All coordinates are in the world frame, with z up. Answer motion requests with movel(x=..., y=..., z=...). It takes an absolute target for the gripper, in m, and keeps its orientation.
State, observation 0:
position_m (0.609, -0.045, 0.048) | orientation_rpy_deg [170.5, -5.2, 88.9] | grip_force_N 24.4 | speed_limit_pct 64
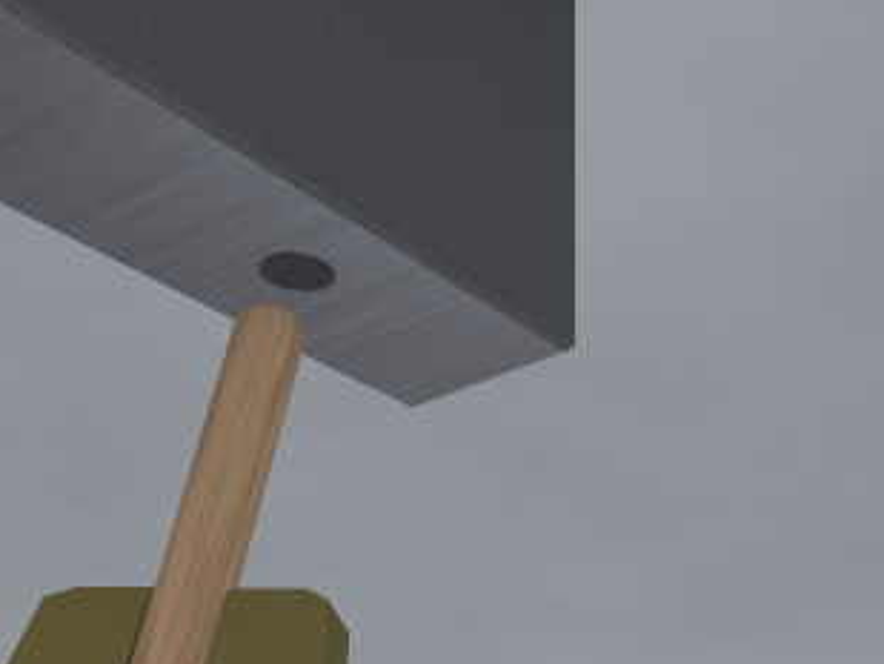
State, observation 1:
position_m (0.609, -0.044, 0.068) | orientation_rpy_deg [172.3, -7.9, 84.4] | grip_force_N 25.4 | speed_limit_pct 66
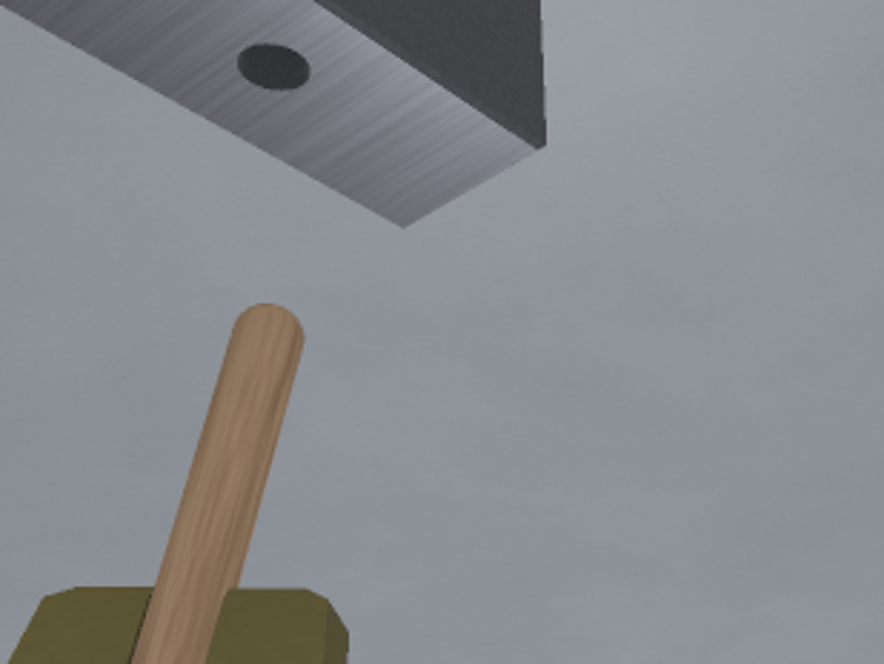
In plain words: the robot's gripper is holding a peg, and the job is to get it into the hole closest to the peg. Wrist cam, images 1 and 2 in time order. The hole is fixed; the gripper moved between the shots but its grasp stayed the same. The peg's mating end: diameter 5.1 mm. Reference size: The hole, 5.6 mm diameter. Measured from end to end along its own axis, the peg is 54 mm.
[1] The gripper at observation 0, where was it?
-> (0.609, -0.045, 0.048)

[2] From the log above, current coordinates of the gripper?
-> (0.609, -0.044, 0.068)

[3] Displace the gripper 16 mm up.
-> movel(x=0.609, y=-0.044, z=0.084)
